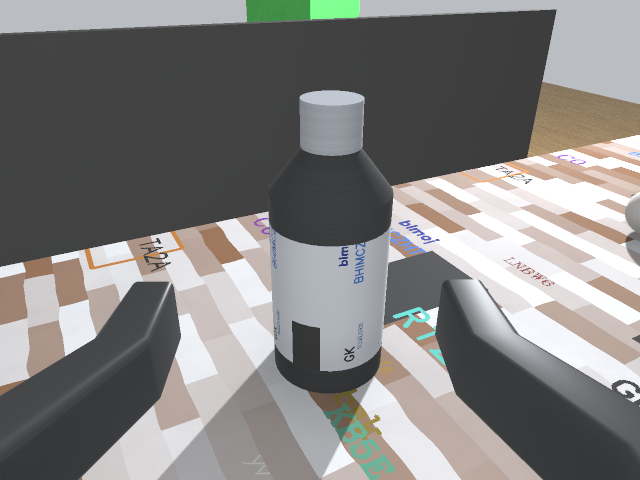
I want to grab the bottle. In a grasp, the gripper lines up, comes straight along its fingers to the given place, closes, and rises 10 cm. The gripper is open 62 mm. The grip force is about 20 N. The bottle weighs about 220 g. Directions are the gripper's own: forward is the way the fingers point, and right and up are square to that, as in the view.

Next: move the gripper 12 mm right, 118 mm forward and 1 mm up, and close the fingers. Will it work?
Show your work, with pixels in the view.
Open fingertips: [263, 148] and [406, 148]
Their height above the table: 123 mm
Way in: clear.
The fingers overlap it by 10 mm from their tips.
They meet a corner or a slope.
That's too steep for friction to hold.
Answer: No.

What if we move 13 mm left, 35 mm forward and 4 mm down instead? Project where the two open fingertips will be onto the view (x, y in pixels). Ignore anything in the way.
[162, 253] and [369, 252]

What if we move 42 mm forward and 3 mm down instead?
[208, 239] and [407, 238]
